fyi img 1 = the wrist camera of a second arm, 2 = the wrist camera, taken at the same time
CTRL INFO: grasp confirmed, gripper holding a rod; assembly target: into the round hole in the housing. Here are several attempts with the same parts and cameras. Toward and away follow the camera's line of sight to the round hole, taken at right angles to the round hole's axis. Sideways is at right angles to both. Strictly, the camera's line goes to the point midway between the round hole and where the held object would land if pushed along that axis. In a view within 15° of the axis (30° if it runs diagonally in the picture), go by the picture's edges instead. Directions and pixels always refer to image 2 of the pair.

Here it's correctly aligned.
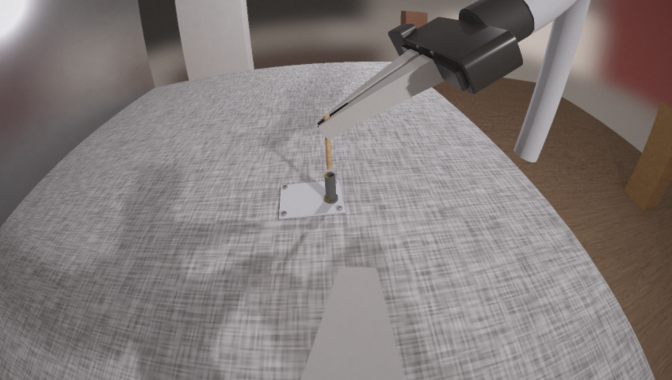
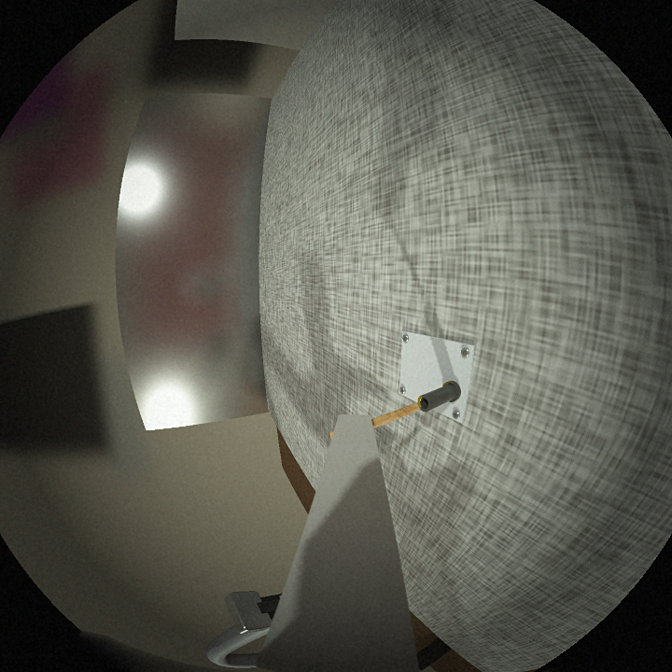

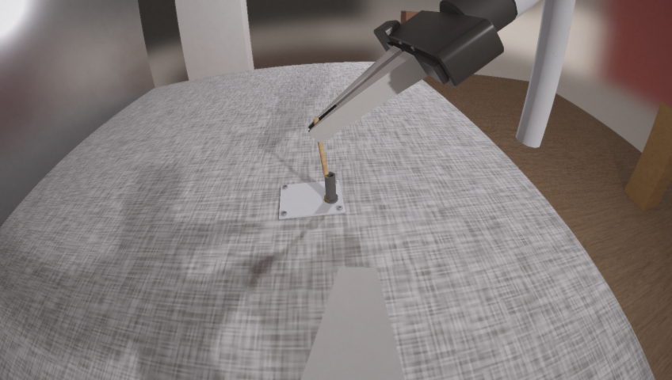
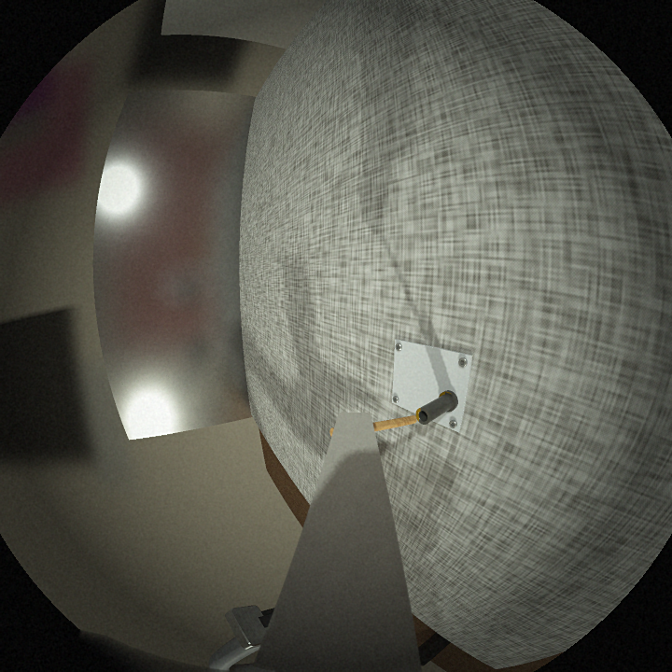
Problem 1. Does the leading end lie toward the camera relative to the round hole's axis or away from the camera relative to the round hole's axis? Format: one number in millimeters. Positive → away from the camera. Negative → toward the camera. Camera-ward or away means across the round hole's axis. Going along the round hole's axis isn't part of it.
+5

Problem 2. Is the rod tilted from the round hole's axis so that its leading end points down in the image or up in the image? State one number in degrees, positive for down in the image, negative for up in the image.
+12
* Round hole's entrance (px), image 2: (422, 416)
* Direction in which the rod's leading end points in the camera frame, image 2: [0.87, 0.08, 0.48]

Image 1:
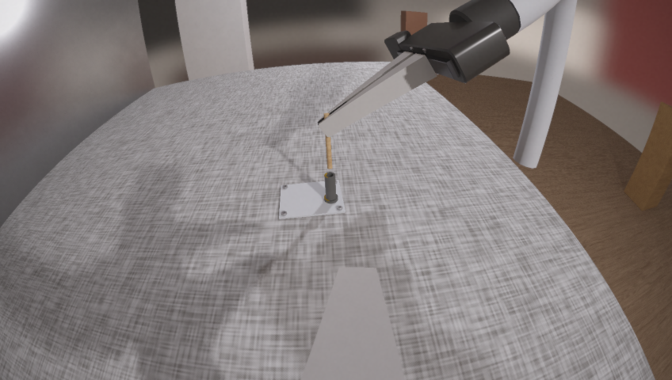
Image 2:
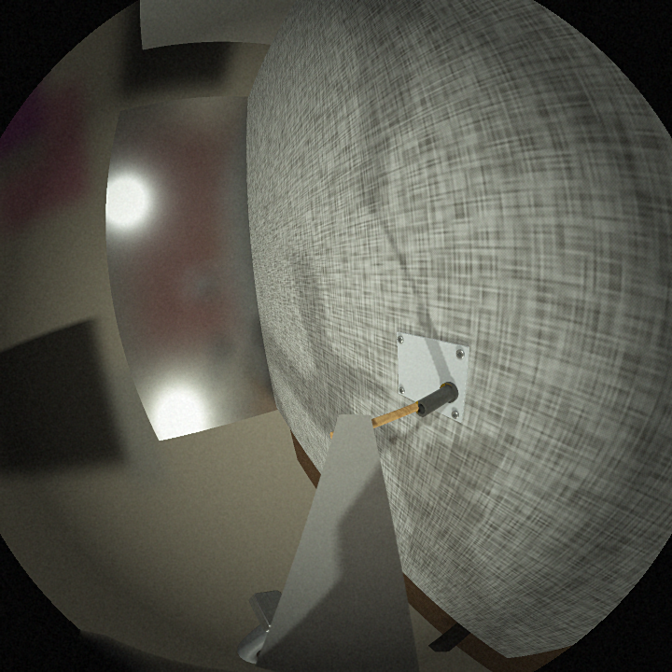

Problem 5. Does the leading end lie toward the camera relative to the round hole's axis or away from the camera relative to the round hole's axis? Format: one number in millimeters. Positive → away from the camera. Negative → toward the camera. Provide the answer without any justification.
-4

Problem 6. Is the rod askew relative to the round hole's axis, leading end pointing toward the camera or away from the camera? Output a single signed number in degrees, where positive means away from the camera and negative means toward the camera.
+4

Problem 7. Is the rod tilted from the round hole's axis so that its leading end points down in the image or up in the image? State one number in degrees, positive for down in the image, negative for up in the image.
+5
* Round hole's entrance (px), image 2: (420, 408)
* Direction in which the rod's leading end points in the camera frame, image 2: [0.88, -0.10, 0.47]

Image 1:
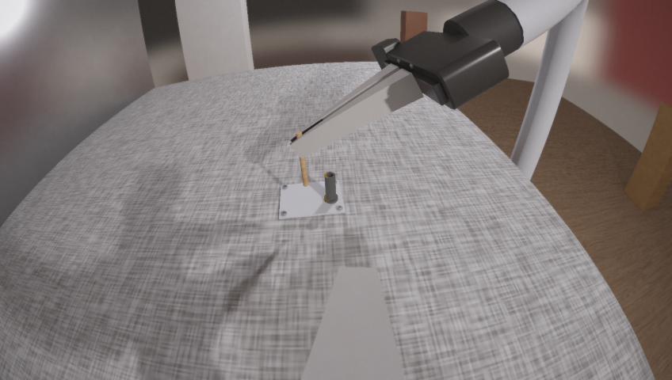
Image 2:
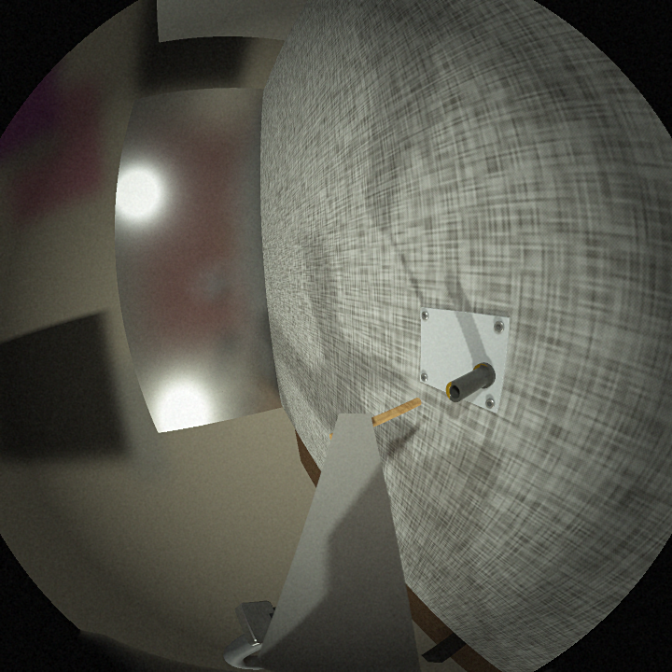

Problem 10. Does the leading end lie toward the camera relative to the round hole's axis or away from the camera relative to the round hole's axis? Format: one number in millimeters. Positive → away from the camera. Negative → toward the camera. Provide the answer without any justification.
+29

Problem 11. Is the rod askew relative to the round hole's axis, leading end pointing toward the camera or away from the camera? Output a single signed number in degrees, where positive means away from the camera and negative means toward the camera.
-2

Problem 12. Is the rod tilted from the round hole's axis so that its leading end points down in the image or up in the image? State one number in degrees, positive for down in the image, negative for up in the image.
-1
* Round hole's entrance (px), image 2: (454, 391)
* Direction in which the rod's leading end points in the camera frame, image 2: [0.90, -0.21, 0.39]

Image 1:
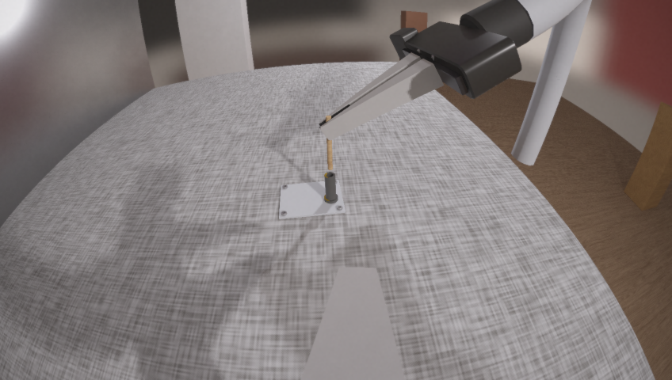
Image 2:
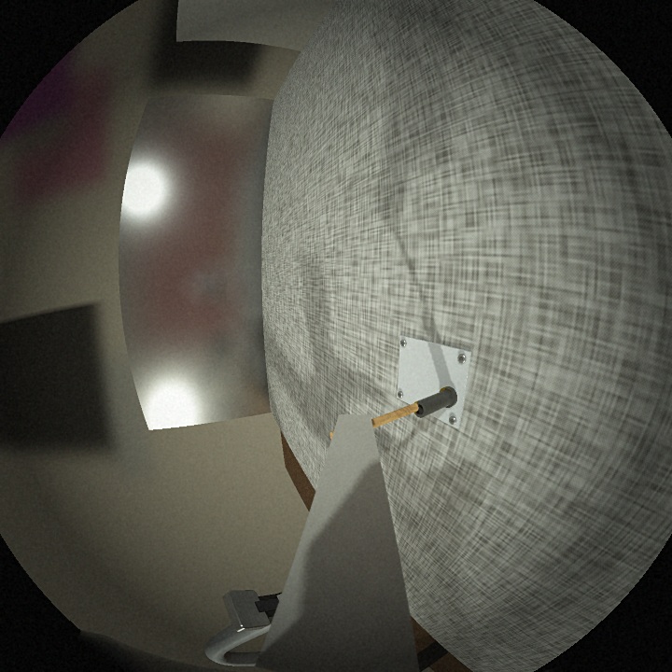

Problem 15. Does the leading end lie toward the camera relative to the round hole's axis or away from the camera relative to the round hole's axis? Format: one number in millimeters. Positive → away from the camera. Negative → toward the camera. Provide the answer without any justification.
-3

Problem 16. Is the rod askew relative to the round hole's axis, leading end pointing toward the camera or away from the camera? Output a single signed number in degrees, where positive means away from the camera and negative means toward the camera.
+1

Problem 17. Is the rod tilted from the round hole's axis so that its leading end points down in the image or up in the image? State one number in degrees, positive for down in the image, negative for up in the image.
-1
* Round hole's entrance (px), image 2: (419, 409)
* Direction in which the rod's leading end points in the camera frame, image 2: [0.88, -0.10, 0.47]

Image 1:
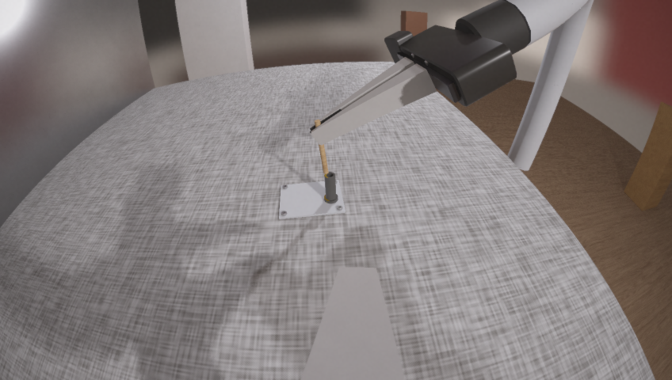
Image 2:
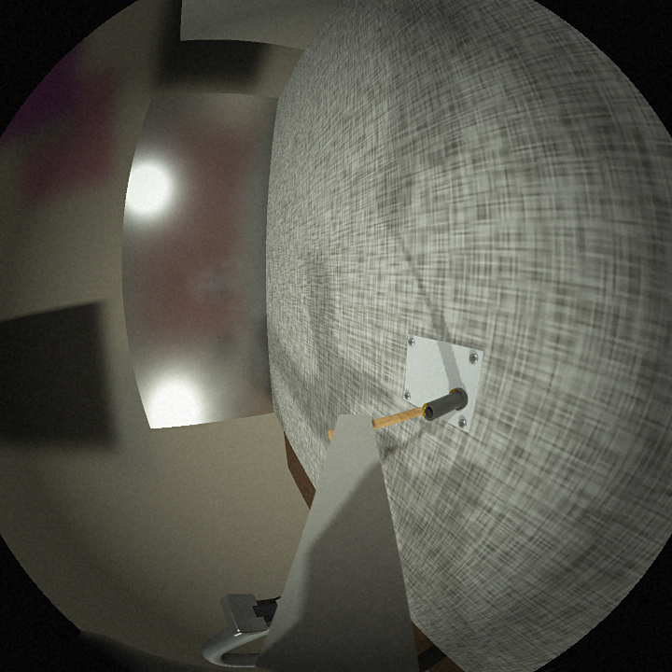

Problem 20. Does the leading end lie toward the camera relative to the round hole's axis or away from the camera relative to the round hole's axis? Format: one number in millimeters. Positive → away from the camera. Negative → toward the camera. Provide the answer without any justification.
+3

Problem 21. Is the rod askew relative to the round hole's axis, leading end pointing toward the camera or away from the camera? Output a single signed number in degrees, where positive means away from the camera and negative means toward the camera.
-4

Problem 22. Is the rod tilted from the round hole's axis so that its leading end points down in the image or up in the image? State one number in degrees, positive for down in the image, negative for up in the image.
+3
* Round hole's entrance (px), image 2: (428, 412)
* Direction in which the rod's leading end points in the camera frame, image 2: [0.93, -0.07, 0.36]
